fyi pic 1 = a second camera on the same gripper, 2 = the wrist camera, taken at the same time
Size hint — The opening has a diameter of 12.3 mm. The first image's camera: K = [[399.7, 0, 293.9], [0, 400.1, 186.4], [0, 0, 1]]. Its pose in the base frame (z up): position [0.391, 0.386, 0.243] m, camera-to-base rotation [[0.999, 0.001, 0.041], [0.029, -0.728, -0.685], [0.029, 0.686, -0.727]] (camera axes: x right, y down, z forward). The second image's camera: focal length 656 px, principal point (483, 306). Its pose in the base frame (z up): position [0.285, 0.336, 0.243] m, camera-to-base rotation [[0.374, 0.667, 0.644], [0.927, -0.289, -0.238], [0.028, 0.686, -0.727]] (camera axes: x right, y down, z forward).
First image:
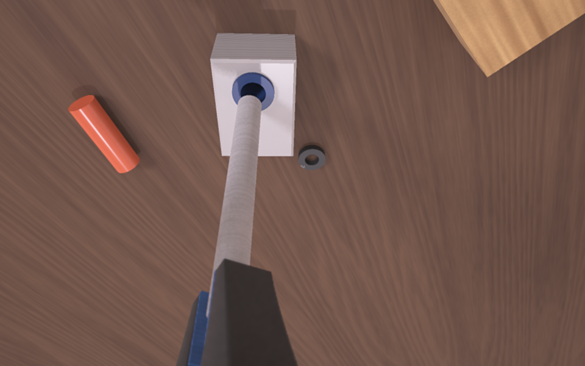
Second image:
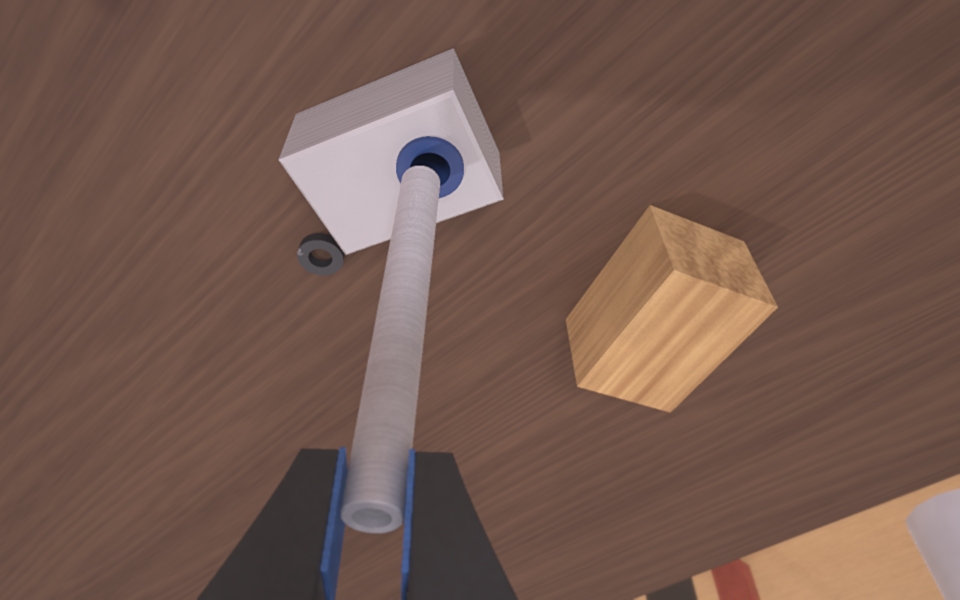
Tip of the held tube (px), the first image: (249, 105)
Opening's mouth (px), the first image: (253, 94)
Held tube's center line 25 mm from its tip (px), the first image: (246, 138)
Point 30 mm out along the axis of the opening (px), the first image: (249, 130)
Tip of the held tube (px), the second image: (420, 182)
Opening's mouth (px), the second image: (430, 170)
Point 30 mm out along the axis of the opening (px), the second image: (426, 231)
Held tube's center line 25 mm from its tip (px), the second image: (413, 234)
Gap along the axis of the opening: 7.2 mm
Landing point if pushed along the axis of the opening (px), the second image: (421, 169)
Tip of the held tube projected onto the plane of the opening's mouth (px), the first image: (250, 97)

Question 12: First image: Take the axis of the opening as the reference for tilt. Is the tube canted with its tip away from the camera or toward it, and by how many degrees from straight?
Tip toward the camera, 2°

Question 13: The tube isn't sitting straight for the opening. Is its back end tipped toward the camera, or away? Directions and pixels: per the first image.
Away

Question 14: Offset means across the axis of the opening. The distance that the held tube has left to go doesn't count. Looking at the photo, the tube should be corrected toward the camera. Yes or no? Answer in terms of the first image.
Yes

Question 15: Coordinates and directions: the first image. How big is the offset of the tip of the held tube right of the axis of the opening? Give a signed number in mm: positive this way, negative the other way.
-1.1

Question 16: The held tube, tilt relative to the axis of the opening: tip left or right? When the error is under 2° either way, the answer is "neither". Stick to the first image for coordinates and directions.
neither
